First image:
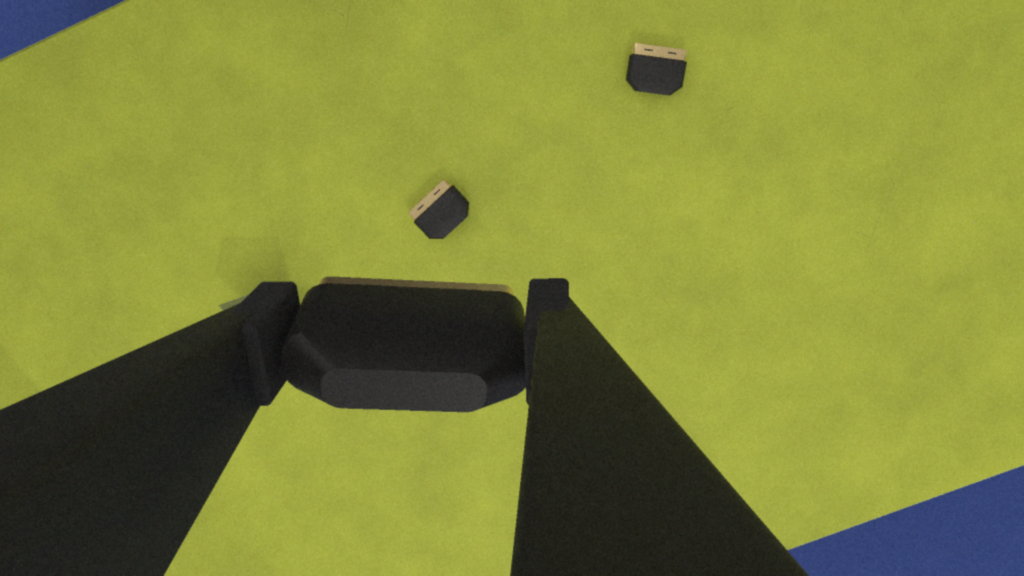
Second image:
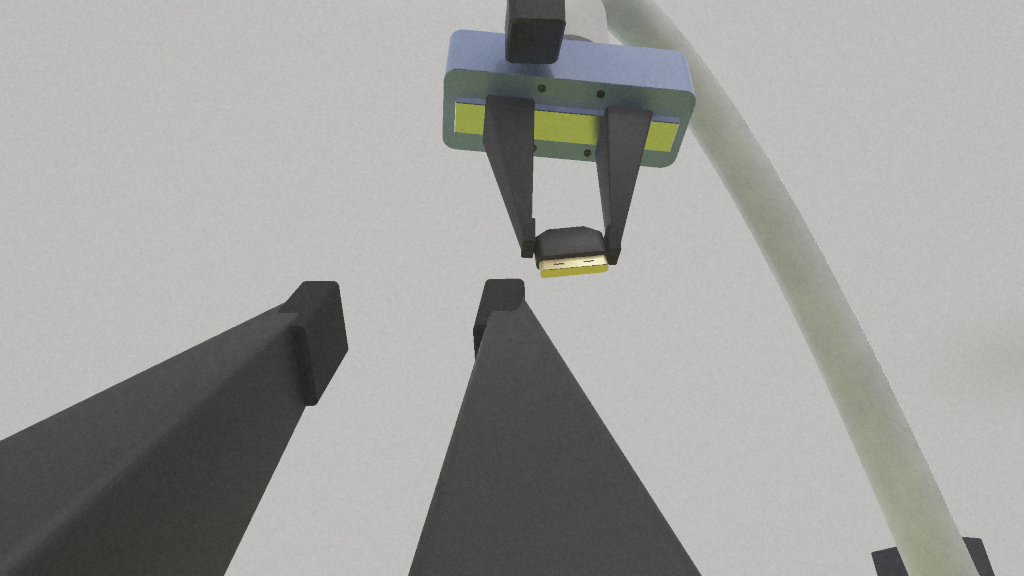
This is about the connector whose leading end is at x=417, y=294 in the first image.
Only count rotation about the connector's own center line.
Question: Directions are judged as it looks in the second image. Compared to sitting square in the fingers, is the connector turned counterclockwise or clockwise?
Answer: Counterclockwise
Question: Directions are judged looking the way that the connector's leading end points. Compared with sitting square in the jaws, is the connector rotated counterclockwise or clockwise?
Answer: Clockwise
